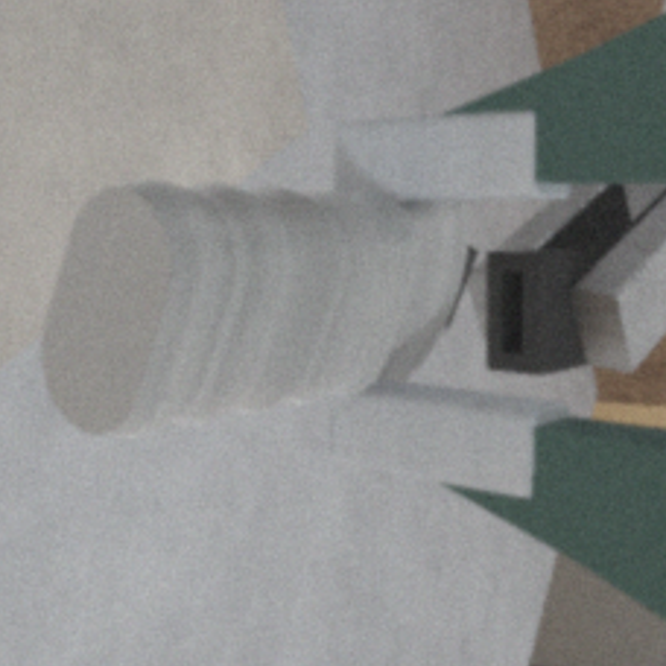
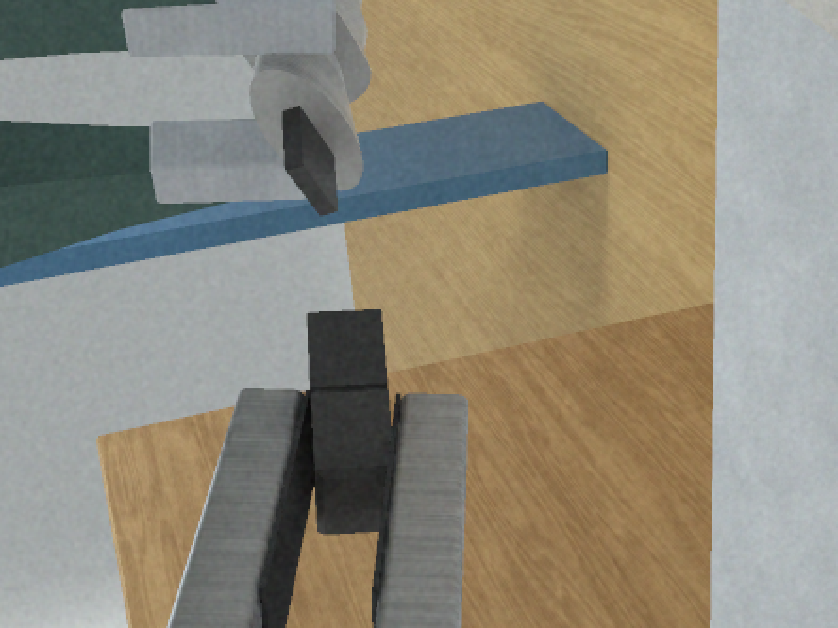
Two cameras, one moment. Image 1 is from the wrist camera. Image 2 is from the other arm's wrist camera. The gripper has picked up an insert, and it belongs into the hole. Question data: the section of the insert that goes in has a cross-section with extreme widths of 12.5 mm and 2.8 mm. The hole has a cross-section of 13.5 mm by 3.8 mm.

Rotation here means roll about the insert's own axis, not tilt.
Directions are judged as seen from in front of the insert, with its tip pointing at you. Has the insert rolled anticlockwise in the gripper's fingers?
Yes
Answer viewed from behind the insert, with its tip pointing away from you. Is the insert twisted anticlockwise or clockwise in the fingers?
Clockwise
